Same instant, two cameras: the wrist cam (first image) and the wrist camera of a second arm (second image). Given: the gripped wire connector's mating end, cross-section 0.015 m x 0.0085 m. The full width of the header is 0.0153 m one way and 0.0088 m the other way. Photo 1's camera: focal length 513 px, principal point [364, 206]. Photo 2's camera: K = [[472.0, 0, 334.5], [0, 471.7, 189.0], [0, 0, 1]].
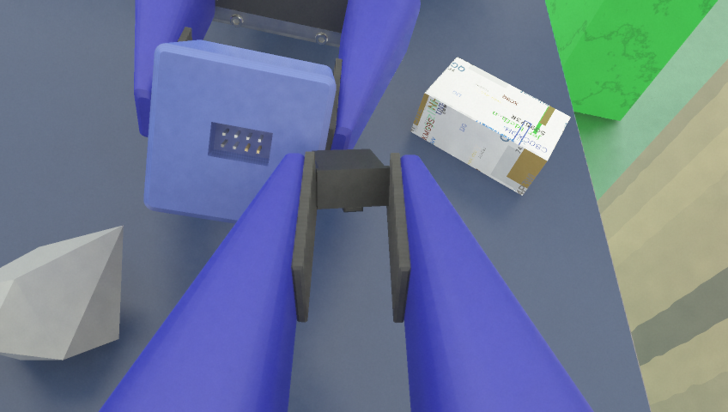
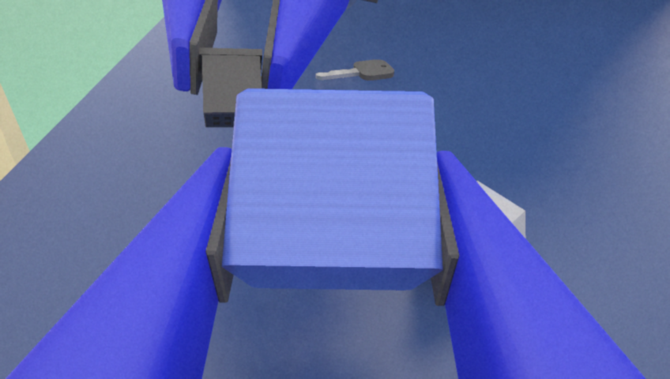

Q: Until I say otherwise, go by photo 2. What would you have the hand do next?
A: Tilt the gripped wire connector's tail end 7° right, pivoting on its leading end. Twist it 11° clockwise, as seen from its tail end. Shift the gripped wire connector 2.57 cm right and 0.36 cm toward the camera. Then push it straight in.
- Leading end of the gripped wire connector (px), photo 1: [340, 165]
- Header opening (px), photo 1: [240, 144]
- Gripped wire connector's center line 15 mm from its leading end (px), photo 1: [350, 183]
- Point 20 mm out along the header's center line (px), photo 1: [226, 164]
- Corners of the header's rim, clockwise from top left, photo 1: [211, 121], [272, 133], [268, 166], [207, 155]
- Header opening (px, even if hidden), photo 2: [331, 126]
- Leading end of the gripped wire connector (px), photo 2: [233, 120]
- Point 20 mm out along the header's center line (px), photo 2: [333, 60]
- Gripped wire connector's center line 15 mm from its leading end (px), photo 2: [231, 71]
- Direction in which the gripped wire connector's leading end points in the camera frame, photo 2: [0.10, 0.95, -0.30]
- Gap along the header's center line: 0.15 cm
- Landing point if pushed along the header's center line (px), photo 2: [233, 125]
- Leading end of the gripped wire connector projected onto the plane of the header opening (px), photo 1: [340, 164]
